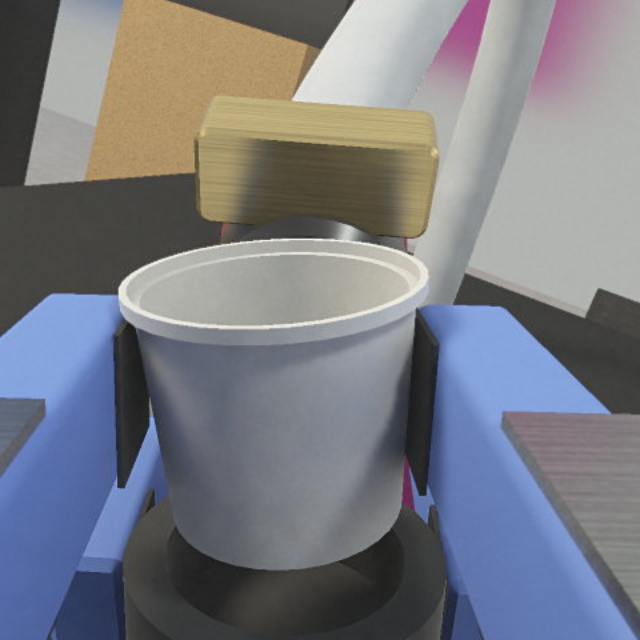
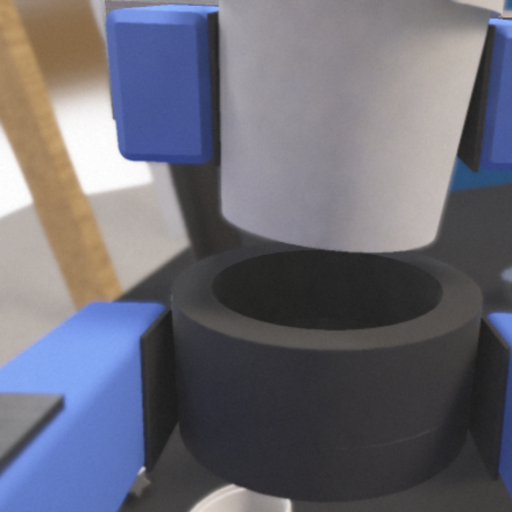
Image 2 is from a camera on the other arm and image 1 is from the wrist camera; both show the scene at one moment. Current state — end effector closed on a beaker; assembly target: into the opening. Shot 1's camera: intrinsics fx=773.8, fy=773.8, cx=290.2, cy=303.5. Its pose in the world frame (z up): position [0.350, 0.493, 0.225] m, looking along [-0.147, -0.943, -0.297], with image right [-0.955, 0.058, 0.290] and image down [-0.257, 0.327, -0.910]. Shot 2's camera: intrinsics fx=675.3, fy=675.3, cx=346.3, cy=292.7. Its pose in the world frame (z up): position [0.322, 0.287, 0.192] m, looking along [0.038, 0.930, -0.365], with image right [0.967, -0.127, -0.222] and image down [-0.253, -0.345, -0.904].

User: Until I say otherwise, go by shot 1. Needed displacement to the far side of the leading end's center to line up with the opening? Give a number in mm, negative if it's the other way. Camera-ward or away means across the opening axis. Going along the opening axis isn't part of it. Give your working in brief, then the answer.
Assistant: Shot 1: leading end at (287, 497), opening at (285, 549)
Shot 2: leading end at (329, 219), opening at (328, 283)
Let g be the gap along the axis, d the offset away from shot 1's camera, and s the offset to the right in shot 1
s ≈ 0.0 mm
In shot 1 it looks 7.5 mm out along the axis: 0.81 g + 0.59 d = 7.5
In shot 2 it looks 10.4 mm out along the axis: 0.94 g - 0.34 d - 0.01 s = 10.4
Solving: g = 10.5 mm, d = -1.7 mm
So: 1.7
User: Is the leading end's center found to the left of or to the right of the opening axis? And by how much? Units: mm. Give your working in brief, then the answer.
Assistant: Leading end at (287, 497), opening at (285, 549)
Gap along the axis ≈ 10.5 mm
Pushed straight in, it lands at (285, 555)
Its miss has a component of 0.1 px left
Scale that way ≈ 6.4 px/mm
Offset = 0.1 / 6.4 = 0.0 mm
So: 0.0 mm
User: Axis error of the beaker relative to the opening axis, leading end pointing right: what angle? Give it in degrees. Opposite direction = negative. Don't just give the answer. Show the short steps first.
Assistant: Leading end at (287, 497)
30 mm back along its center line: (275, 309)
If it were straight, that would be at (293, 309)
The difference has a component of 18.4 px left
At about 7.21 px/mm, that's 18.4 / 7.21 = 2.6 mm
Its back end leans asin(2.6 / 30) = 5° that way, so its leading end points right
So: 5
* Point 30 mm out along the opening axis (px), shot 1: (291, 373)
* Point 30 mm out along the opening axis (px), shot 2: (333, 93)
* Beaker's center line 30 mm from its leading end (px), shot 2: (353, 19)
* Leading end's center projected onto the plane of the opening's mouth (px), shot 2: (328, 280)
